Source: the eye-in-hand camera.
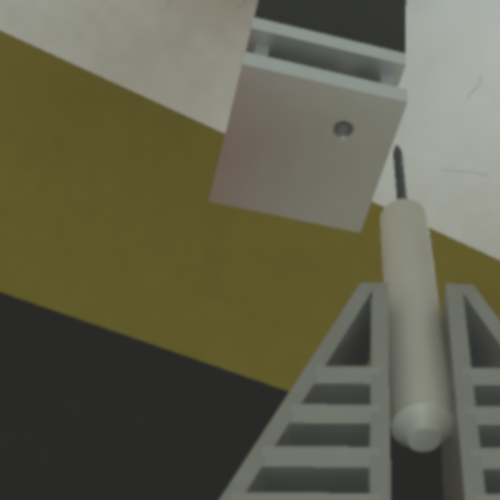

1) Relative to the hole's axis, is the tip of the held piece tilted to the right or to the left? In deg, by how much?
Left, 2°
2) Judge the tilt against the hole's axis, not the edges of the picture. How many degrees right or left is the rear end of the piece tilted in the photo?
2° right.
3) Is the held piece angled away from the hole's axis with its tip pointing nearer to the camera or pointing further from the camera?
Further
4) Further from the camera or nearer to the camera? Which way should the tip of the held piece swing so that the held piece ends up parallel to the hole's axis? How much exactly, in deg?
Nearer, 6°
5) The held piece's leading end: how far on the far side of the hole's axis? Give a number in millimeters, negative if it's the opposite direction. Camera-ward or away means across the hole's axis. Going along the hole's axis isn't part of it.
-12.8
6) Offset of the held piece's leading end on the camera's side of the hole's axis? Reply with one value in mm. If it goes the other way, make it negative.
12.8
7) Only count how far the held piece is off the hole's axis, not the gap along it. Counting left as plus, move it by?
11.0 mm
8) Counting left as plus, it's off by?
-11.0 mm
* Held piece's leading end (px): (396, 144)
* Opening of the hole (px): (343, 129)
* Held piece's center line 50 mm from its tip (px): (414, 335)
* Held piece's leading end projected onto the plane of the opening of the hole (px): (395, 82)
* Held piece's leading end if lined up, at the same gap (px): (339, 195)
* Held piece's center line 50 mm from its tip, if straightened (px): (402, 363)
